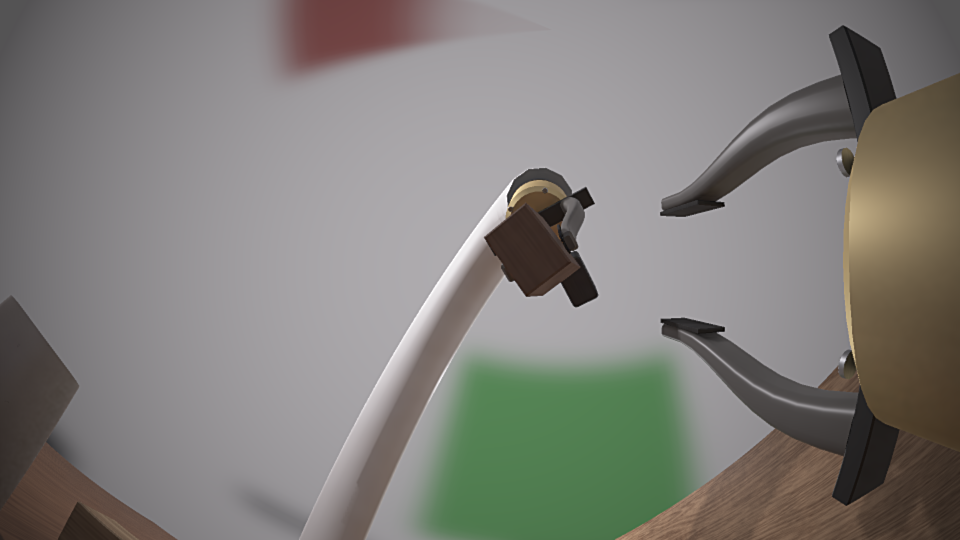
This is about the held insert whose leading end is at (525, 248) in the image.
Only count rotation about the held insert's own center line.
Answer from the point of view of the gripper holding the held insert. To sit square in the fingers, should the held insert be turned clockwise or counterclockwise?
Counterclockwise
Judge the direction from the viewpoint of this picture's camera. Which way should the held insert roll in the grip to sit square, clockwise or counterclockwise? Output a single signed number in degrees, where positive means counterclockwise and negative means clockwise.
-11
